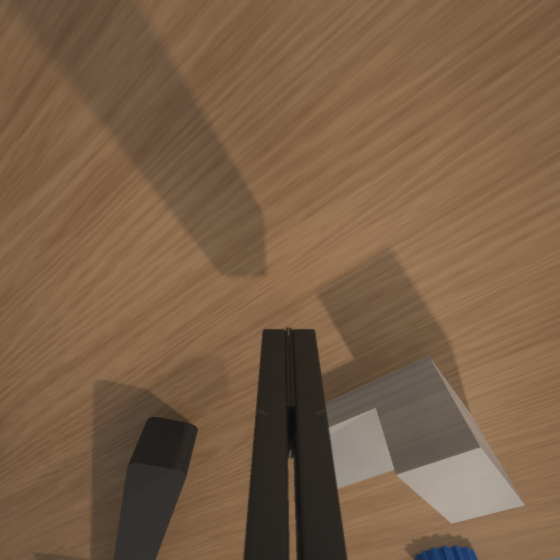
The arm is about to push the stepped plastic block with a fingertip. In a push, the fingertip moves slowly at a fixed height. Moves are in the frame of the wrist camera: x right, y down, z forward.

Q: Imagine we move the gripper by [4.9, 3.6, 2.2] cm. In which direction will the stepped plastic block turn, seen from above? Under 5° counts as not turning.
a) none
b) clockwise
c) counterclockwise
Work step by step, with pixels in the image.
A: The push goes from [288, 354] to [410, 430].
In the image, it goes mostly right.
The center of mass is at [404, 439]. Projected to the push's height, it's at [409, 454].
The push's line passes above the center of mass.
Pushing right, above the center of mass, turns it clockwise.
Answer: b

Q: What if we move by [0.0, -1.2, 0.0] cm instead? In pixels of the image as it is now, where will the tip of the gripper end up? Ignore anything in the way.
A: [288, 315]

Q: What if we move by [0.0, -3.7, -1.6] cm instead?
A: [290, 231]

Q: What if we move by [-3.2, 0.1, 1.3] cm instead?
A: [200, 348]

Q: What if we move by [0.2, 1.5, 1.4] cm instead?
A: [293, 386]

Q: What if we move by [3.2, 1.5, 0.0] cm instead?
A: [389, 401]
